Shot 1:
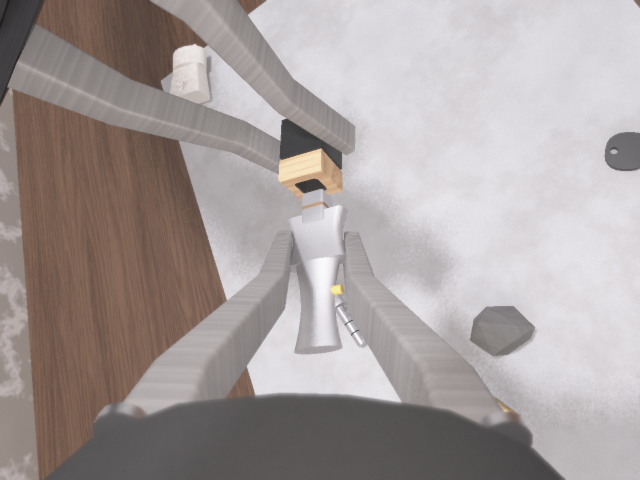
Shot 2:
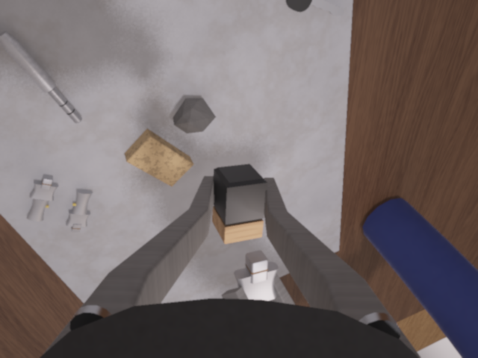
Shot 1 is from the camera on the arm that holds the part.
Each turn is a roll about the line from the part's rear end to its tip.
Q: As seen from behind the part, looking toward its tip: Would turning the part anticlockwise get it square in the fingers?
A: No
